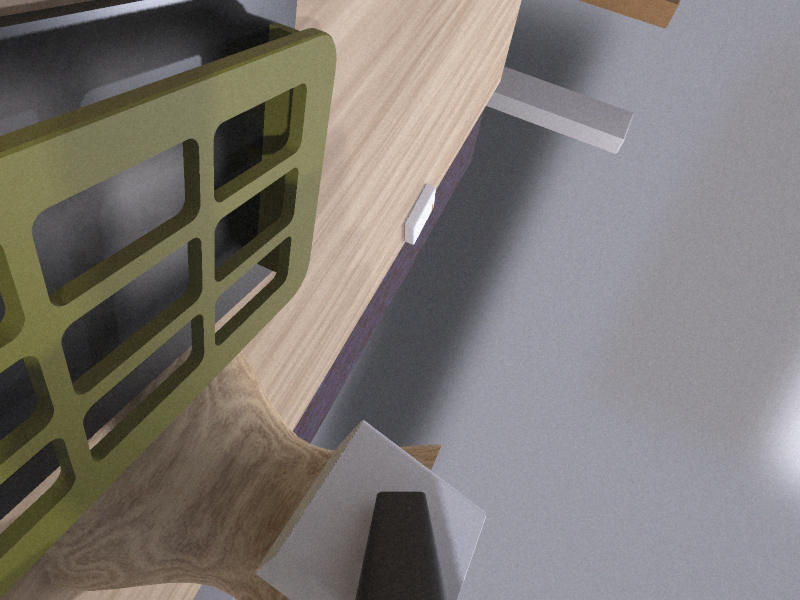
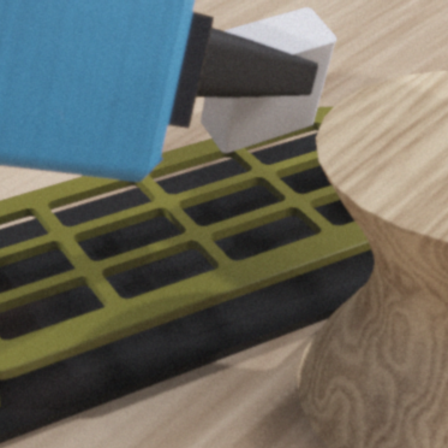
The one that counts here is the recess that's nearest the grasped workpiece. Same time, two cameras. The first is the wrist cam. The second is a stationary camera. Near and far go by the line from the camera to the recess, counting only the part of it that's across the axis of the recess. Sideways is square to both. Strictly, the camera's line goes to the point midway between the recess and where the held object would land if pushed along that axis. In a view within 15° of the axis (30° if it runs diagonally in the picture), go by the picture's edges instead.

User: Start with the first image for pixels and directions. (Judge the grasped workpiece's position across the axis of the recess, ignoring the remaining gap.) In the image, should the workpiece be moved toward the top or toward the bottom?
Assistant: Top

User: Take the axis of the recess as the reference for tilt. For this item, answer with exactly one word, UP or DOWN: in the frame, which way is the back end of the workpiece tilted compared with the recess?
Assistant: DOWN

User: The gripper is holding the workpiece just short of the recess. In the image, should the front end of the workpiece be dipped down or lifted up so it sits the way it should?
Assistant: down

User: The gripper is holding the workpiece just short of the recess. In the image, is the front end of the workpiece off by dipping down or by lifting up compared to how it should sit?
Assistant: up

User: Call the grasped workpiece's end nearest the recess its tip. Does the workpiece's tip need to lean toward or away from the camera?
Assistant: It needs to lean away from the camera.

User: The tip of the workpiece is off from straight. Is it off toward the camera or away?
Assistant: toward

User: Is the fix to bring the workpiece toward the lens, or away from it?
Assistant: Away from the lens, 1.9 mm.

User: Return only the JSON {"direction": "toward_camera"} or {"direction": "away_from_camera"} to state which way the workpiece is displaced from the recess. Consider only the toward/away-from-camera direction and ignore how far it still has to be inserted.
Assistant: {"direction": "toward_camera"}

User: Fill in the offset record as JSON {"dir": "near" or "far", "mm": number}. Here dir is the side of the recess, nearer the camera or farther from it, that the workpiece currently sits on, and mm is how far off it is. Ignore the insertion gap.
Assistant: {"dir": "near", "mm": 1.9}
